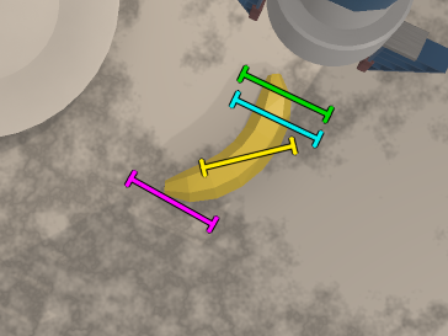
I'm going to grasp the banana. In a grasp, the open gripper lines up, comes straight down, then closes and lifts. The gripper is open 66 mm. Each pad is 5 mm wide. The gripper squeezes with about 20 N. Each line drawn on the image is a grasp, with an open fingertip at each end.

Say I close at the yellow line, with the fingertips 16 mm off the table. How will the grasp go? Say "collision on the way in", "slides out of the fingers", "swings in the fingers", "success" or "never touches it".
collision on the way in
